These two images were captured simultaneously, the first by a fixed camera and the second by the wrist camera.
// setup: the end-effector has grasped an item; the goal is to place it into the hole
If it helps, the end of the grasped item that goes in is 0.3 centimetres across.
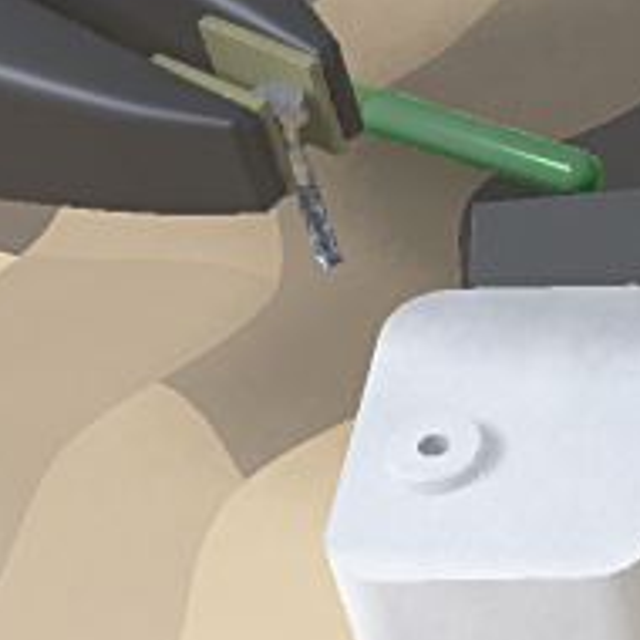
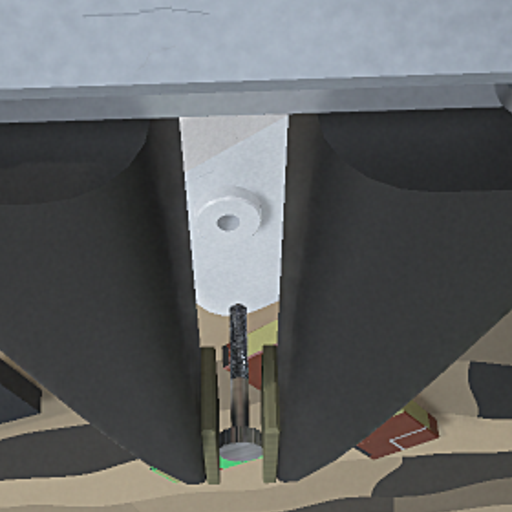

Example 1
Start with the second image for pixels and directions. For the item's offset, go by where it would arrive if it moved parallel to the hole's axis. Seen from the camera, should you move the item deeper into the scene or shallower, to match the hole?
Deeper
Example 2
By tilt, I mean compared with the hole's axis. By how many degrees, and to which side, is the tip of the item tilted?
2.7° to the right
